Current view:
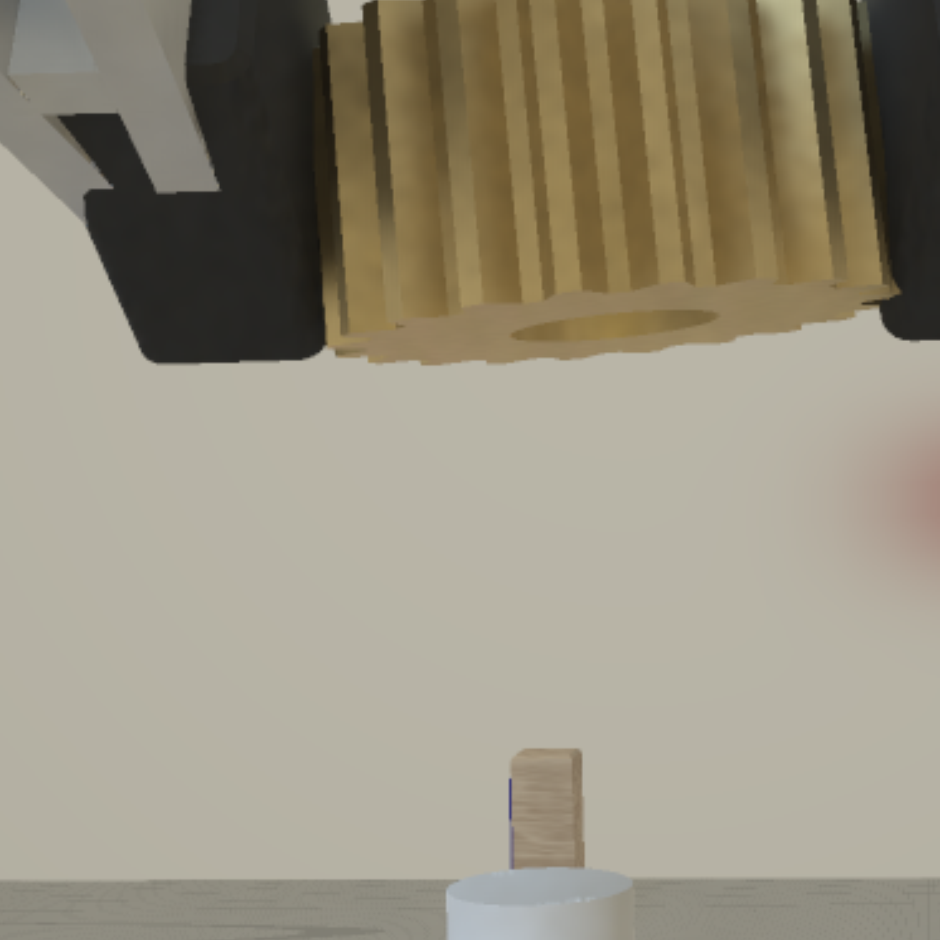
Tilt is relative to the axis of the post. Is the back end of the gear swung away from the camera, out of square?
Yes
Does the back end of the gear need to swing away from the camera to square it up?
No
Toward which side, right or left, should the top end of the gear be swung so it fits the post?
right
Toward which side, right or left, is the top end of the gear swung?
left
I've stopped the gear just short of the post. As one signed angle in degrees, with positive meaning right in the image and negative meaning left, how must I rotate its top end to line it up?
3.7°
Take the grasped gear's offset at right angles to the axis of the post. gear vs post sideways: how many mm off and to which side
3.7 mm, right
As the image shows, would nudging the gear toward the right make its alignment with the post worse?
Yes
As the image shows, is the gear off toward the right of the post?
Yes
